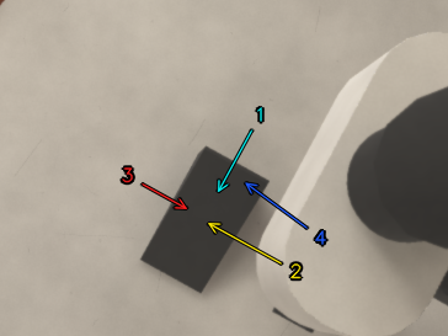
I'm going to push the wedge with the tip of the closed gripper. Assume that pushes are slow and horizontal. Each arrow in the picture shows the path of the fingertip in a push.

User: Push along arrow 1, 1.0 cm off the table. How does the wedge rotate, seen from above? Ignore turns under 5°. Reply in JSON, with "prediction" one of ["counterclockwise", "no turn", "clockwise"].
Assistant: {"prediction": "no turn"}

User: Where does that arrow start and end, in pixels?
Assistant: From (251, 130) to (218, 191)
